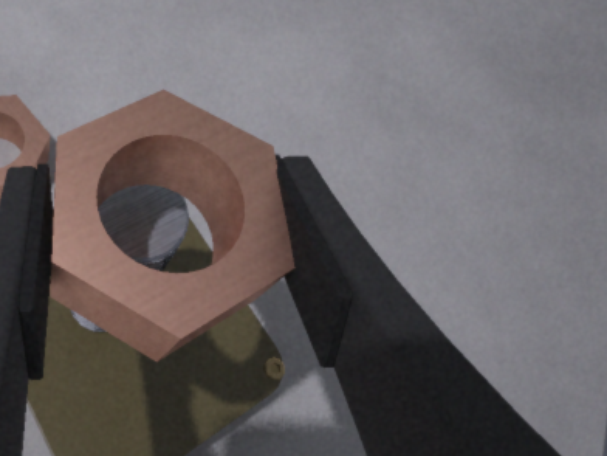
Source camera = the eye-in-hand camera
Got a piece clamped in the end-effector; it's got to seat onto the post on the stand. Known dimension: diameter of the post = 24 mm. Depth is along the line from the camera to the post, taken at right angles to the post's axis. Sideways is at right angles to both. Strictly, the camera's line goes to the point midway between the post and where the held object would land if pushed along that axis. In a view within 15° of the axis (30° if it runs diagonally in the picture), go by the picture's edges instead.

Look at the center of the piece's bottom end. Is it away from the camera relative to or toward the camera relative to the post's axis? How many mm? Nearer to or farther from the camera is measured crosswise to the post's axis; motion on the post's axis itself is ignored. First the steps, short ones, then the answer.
Lower end at [150, 242], post at [139, 211]
Gap along the axis ≈ 12.3 mm
Pushed straight on, it lands at [140, 262]
Its miss has a component of 45.4 px toward the camera
Scale that way ≈ 4.23 px/mm
Offset = 45.4 / 4.23 = 10.7 mm
=> toward, 10.7 mm

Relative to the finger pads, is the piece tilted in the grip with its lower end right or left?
left

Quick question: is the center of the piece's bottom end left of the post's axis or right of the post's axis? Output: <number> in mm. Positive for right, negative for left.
5.0
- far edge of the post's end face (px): [157, 173]
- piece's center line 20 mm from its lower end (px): [170, 200]
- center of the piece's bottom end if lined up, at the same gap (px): [149, 187]
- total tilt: 1°
